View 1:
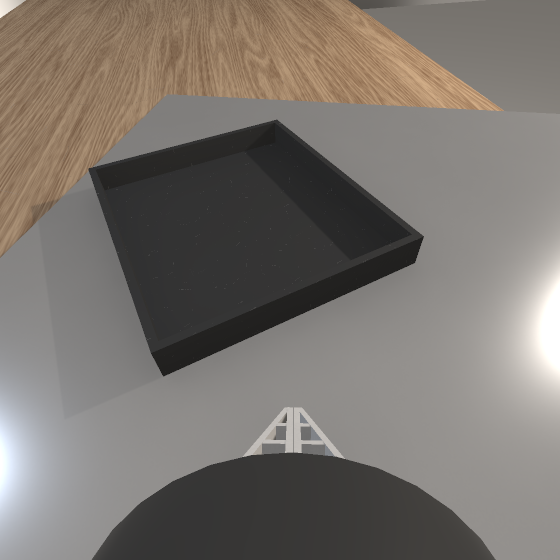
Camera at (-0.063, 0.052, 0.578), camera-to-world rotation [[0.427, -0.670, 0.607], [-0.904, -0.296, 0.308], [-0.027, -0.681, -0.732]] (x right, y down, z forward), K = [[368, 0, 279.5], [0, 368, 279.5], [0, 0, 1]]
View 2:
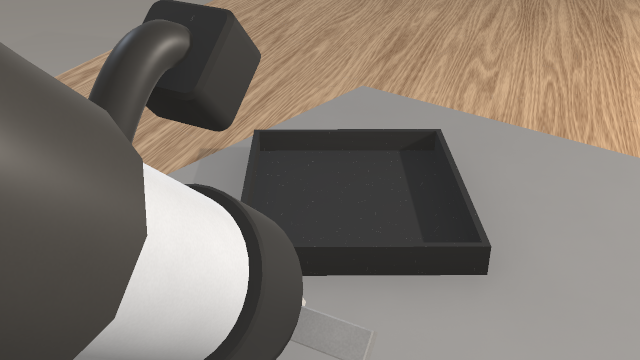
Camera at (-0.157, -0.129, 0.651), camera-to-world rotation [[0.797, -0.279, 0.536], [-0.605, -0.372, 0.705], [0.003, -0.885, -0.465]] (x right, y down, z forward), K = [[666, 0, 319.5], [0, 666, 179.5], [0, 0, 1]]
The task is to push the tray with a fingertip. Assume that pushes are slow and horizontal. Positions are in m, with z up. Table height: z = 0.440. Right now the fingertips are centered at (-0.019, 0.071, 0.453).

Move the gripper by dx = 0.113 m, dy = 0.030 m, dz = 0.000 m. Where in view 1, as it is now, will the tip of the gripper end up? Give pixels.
(326, 217)

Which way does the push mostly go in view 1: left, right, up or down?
up

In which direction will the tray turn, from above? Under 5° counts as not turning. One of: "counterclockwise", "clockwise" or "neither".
counterclockwise

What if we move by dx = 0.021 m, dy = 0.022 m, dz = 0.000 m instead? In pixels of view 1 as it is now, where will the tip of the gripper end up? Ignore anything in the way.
(262, 355)

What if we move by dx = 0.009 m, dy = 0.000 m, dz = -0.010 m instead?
(303, 418)
